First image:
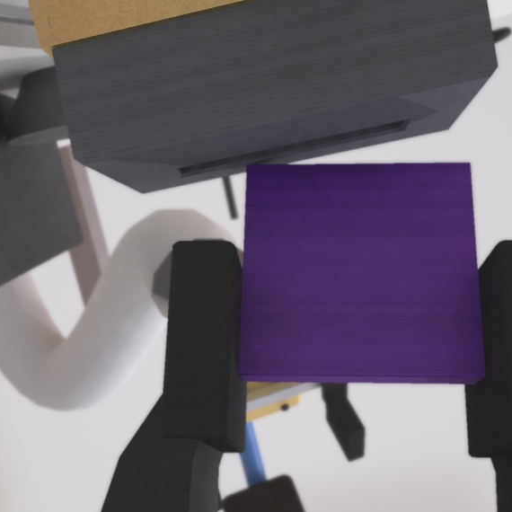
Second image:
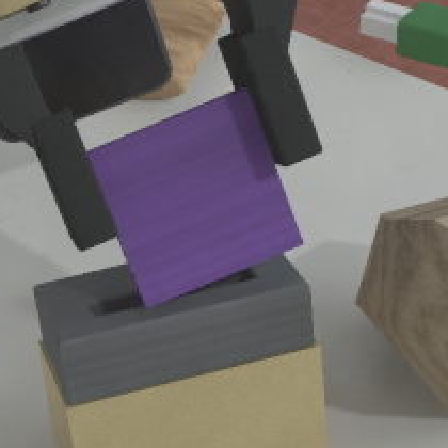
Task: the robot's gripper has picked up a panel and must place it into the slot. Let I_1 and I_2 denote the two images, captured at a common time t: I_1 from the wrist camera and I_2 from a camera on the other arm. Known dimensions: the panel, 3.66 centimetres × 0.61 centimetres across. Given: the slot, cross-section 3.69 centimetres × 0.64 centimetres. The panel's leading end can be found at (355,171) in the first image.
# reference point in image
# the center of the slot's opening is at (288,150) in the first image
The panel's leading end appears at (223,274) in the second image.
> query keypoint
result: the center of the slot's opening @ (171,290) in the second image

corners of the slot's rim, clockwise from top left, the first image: (172,170), (406,120), (401,130), (182,176)
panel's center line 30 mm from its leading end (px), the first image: (358,344)
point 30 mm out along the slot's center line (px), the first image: (323,334)
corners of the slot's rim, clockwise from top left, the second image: (88,303), (246,265), (255,277), (95,316)
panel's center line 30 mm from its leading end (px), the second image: (173,145)
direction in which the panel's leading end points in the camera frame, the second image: [0.37, 0.90, 0.24]
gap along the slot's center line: 4.4 mm
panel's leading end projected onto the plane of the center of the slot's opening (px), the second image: (225,292)
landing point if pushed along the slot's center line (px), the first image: (351,145)
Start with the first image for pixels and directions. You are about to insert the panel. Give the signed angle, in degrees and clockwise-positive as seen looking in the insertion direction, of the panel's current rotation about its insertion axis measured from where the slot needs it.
+3°
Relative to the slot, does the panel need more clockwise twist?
No.
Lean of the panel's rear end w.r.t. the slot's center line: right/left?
left
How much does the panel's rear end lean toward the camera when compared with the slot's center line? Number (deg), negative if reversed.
19
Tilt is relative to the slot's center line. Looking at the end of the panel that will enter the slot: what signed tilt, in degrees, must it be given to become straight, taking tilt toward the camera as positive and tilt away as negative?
19°
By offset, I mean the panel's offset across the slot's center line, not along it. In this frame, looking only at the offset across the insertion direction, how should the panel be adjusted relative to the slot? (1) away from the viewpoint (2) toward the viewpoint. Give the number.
2
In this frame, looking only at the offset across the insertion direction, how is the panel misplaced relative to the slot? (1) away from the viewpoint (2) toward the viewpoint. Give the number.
1
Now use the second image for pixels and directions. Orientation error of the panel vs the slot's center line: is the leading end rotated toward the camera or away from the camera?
toward
